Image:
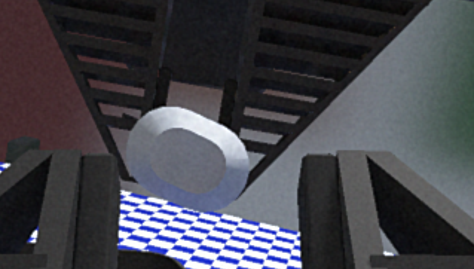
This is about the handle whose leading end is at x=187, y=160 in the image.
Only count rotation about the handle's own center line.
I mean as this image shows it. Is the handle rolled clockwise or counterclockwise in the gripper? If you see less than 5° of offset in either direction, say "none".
clockwise
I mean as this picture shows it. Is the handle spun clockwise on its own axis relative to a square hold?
yes
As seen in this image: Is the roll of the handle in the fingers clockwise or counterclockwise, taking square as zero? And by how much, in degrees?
15° clockwise
